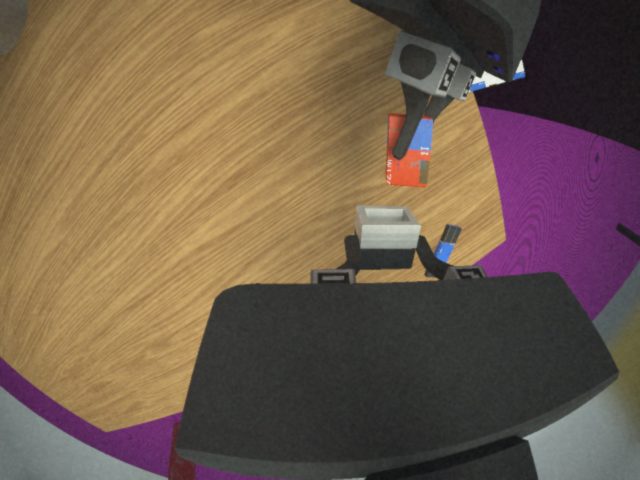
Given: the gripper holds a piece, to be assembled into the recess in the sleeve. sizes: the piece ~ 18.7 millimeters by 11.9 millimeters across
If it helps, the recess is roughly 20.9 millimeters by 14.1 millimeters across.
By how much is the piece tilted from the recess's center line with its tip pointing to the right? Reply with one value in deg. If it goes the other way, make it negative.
2
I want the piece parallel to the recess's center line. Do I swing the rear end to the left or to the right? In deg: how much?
right, 2°
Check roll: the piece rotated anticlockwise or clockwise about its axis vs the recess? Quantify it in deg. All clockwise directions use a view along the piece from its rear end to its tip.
clockwise, 11°
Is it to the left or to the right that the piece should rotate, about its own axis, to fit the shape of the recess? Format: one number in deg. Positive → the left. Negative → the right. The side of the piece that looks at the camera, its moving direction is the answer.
-11
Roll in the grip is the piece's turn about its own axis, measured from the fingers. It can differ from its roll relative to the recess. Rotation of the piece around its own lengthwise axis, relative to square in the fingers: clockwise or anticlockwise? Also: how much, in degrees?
anticlockwise, 28°
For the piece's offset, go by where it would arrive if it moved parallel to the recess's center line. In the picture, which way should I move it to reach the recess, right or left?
left
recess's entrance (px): (387, 214)
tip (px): (405, 182)
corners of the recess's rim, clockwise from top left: (364, 208), (403, 209), (411, 221), (369, 221)
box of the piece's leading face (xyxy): [386, 177, 424, 187]
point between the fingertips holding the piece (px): (406, 153)
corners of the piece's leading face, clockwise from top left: (386, 177), (421, 180), (424, 187), (387, 184)
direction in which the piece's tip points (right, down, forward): [0.03, 0.86, 0.51]
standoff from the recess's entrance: 18 mm
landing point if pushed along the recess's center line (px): (400, 216)
